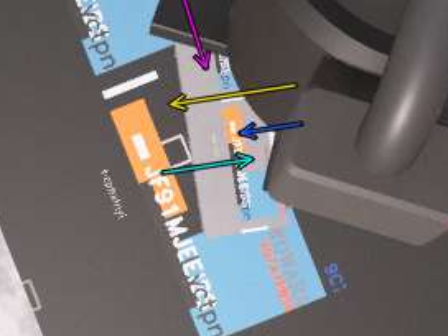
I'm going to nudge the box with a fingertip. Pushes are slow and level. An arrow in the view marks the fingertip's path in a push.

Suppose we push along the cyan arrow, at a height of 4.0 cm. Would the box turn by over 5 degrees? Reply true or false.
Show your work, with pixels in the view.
The push goes from (162, 172) to (251, 159).
In the view, it goes mostly right.
The center of mass is at (228, 133).
The push's line passes below the center of mass.
Pushing right, below the center of mass, turns it counterclockwise.
Answer: true
